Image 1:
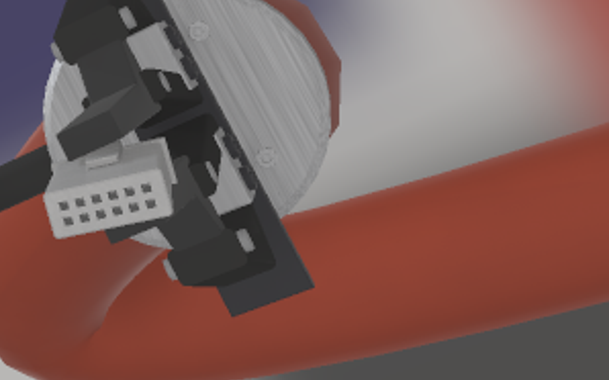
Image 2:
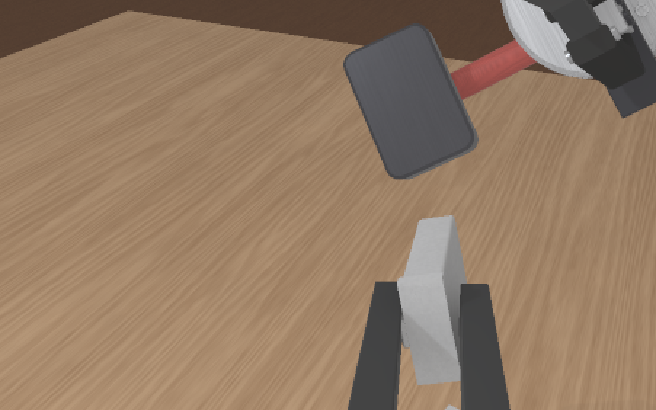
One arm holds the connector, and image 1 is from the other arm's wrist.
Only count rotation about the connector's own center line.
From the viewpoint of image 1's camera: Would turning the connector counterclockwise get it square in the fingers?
yes

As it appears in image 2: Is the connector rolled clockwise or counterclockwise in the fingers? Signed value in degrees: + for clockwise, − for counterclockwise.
-11.8

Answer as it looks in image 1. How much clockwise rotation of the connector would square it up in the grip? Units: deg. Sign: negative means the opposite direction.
-11.8
